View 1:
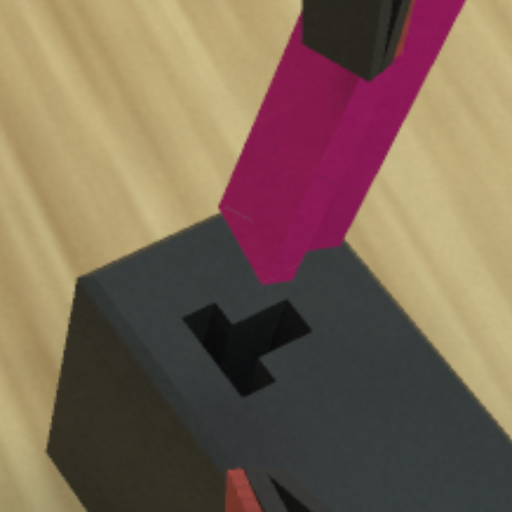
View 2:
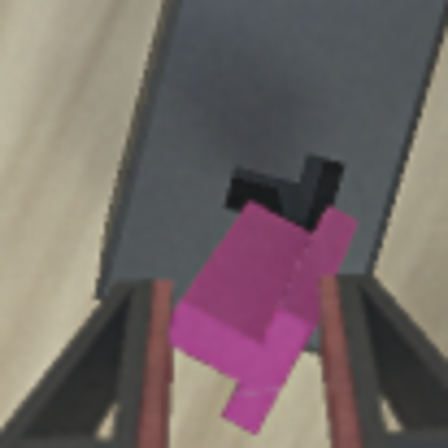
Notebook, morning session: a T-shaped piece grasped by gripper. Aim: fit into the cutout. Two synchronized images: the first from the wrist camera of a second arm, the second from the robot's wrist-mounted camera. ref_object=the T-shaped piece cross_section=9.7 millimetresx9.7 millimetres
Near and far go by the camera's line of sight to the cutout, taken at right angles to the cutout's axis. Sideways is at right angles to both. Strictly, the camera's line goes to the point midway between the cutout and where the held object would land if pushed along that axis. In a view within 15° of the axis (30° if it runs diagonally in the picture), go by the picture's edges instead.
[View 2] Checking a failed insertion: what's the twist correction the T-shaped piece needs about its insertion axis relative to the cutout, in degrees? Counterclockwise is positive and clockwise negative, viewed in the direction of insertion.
11°
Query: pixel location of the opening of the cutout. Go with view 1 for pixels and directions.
(256, 336)
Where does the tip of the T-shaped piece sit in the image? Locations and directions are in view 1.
(285, 241)
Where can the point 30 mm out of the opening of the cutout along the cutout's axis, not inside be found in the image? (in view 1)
(324, 136)
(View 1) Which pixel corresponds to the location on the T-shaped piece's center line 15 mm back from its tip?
(343, 119)
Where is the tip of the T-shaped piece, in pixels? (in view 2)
(288, 241)
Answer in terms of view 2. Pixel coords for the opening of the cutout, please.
(280, 200)
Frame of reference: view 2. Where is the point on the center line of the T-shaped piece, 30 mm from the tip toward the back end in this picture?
(238, 331)
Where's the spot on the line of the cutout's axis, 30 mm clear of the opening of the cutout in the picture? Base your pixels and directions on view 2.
(300, 280)
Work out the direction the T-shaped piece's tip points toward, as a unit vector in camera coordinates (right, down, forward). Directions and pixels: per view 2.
[0.16, -0.25, 0.95]
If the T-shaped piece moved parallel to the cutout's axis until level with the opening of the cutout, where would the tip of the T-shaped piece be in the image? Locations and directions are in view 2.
(279, 204)
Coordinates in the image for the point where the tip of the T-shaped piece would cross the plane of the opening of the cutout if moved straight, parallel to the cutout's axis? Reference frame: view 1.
(254, 333)
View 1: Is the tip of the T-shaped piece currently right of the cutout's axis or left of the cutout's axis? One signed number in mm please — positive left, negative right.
0.3
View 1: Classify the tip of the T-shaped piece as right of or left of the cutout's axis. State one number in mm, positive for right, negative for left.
-0.3
